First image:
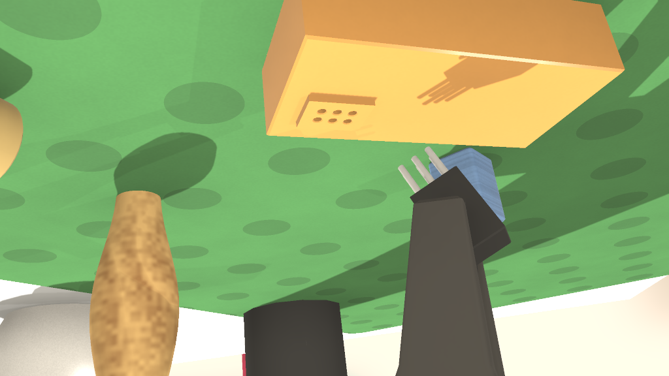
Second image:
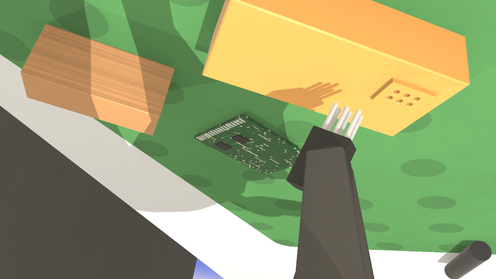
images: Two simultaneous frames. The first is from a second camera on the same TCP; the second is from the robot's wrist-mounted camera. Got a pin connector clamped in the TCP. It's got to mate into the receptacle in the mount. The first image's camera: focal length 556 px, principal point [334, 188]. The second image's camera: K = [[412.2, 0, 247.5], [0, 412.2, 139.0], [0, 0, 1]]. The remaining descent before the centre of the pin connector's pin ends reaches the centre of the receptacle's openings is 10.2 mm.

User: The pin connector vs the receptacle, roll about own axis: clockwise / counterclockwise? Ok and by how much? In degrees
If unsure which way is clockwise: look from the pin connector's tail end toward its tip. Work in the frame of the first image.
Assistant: 39 degrees counterclockwise
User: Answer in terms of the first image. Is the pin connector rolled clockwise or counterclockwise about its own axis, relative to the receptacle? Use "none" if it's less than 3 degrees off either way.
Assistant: counterclockwise
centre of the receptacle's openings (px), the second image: [403, 98]
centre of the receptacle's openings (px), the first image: [335, 117]
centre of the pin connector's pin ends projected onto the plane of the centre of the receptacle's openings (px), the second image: [350, 80]
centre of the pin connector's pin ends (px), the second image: [348, 109]
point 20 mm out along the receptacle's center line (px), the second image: [403, 157]
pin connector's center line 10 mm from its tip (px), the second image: [333, 140]
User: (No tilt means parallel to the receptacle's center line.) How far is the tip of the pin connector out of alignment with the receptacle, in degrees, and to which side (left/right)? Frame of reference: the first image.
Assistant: 21 degrees, left
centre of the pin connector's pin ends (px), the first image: [416, 161]
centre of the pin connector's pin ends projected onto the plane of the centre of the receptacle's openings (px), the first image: [408, 121]
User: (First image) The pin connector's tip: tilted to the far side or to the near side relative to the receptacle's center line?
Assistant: far side
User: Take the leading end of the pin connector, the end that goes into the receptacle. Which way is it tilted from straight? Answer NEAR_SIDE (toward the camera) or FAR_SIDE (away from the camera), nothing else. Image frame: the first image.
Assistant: FAR_SIDE
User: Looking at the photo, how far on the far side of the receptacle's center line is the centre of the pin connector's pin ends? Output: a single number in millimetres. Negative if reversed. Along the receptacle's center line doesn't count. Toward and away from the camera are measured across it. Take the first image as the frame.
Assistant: 8
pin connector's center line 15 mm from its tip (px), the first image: [452, 210]
